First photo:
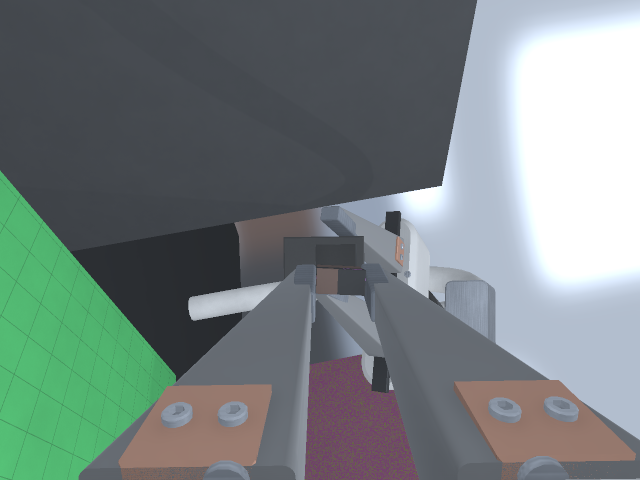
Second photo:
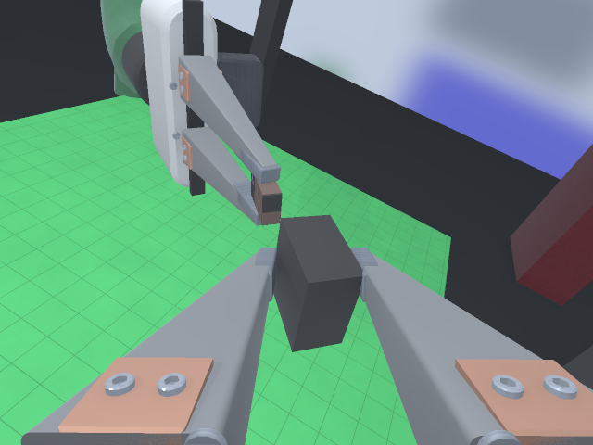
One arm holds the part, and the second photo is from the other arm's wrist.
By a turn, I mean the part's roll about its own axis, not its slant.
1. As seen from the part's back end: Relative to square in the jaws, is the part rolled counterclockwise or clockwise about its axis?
Clockwise

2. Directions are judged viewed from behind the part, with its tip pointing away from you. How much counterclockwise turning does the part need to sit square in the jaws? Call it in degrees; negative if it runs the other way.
4
